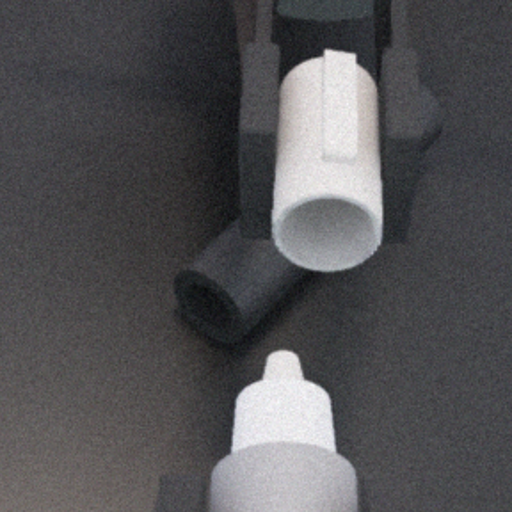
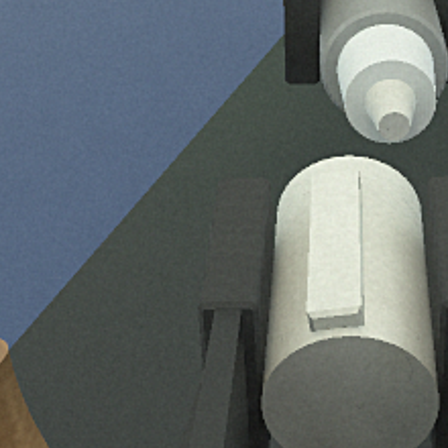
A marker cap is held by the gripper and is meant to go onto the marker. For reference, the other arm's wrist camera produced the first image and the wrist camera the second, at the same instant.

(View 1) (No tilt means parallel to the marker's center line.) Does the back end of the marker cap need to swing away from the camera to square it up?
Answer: No
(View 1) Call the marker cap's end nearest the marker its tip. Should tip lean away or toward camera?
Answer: away
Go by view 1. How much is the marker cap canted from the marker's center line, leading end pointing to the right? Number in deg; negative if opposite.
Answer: -2
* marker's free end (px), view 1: (282, 360)
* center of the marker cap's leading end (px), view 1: (327, 234)
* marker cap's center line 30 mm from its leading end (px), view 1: (328, 113)
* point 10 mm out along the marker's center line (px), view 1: (282, 307)
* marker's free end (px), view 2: (394, 126)
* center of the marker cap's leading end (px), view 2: (349, 216)
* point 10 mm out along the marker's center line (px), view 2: (399, 159)
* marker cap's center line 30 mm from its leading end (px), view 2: (350, 379)
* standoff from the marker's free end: 24.9 mm
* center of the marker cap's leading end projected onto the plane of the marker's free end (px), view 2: (342, 126)
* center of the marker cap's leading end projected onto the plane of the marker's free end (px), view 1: (332, 359)
